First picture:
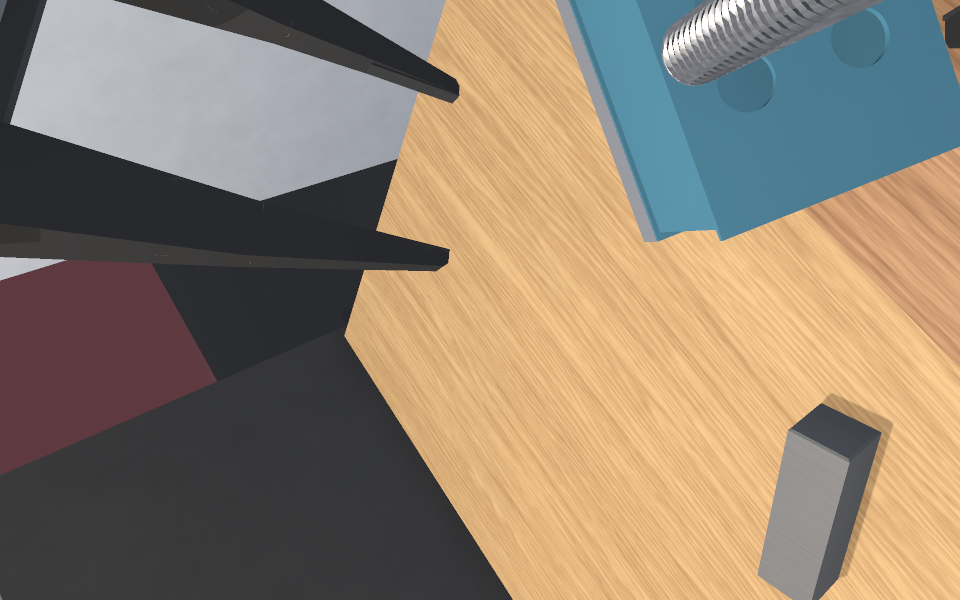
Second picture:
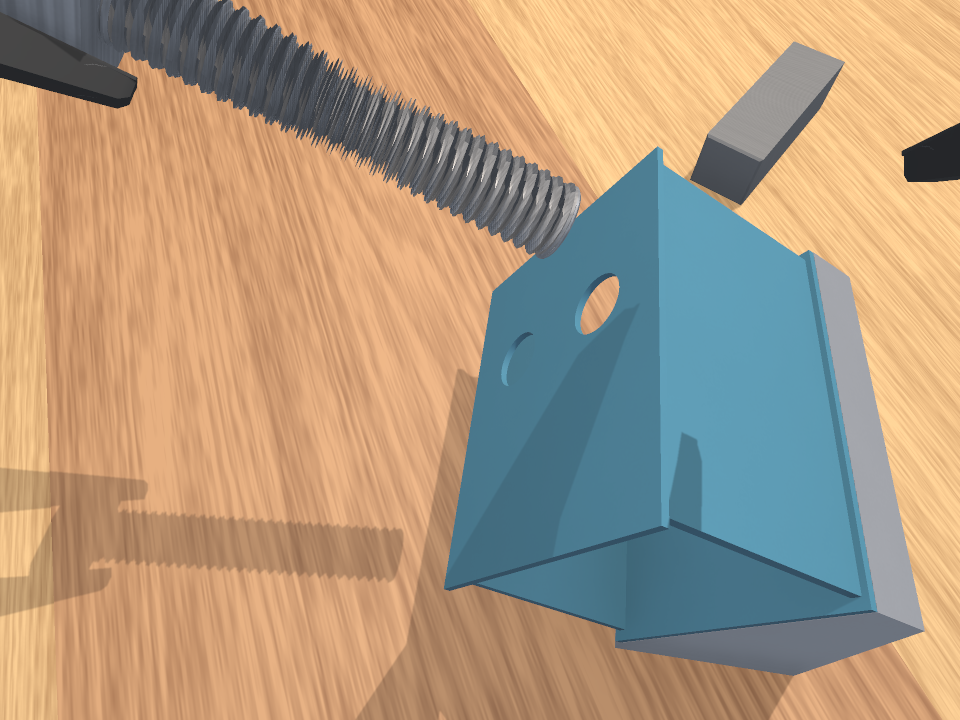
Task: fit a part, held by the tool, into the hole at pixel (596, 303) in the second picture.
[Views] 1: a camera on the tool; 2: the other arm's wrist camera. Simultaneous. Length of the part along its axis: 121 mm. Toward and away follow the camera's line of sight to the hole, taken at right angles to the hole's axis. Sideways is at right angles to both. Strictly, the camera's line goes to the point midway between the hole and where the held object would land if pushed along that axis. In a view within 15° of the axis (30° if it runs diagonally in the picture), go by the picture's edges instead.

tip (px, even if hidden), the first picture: (692,52)
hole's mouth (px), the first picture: (746,81)
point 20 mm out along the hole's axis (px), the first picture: (773,67)
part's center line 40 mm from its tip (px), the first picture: (768,7)
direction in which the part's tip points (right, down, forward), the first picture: [-0.16, -0.07, 0.99]
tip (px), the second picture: (559,223)
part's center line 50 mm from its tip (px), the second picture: (369,125)
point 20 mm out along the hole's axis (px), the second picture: (543,275)
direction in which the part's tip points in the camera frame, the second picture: [0.88, 0.38, 0.28]
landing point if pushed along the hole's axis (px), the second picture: (667,286)
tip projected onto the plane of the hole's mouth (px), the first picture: (655,80)
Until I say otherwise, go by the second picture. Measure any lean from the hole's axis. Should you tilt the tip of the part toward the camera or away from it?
away
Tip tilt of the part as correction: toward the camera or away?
As correction, the tip should be tilted 5° away from the camera.
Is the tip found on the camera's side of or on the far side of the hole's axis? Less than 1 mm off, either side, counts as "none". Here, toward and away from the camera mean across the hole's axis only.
camera's side
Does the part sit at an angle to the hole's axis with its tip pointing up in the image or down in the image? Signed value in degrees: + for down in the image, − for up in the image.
-3
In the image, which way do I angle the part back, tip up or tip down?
Tip down
